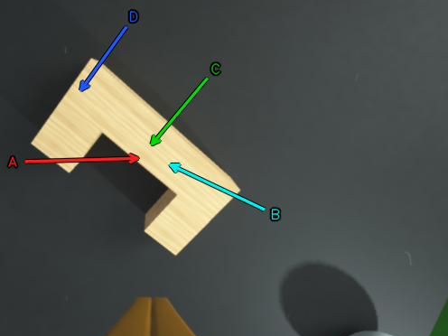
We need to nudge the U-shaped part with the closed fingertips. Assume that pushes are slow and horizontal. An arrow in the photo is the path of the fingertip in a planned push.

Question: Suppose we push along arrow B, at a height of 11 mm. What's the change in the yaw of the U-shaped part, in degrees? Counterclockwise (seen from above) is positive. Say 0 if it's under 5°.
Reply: 0
